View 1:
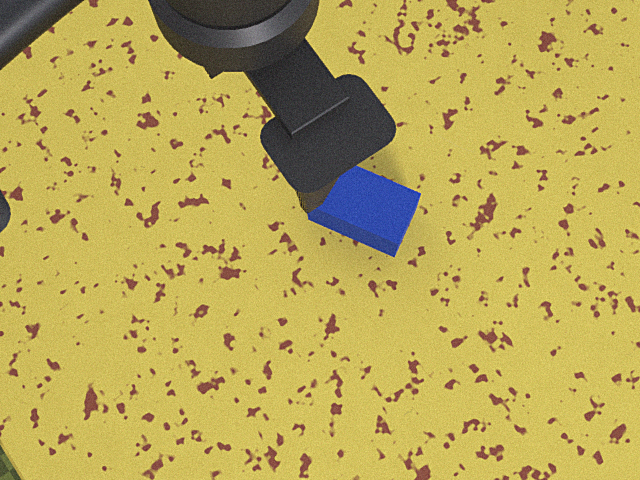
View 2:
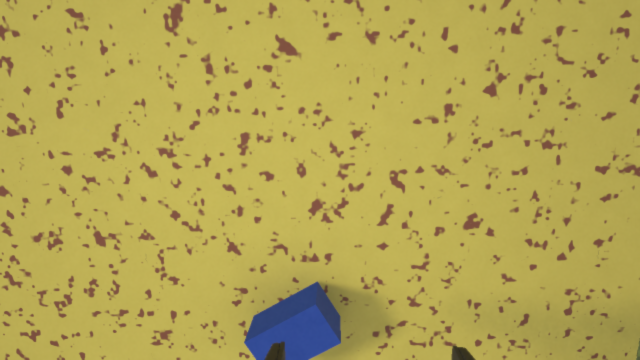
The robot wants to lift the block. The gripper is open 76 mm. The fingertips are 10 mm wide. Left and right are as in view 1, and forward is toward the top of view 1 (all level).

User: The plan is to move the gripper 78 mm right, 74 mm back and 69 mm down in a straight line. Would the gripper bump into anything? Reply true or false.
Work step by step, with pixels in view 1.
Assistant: Path of the gripper's tip: (263, 136) to (419, 315)
Height above the table: 79 mm to 10 mm
After 93 mm, a finger hits the block at (329, 213).
Answer: true
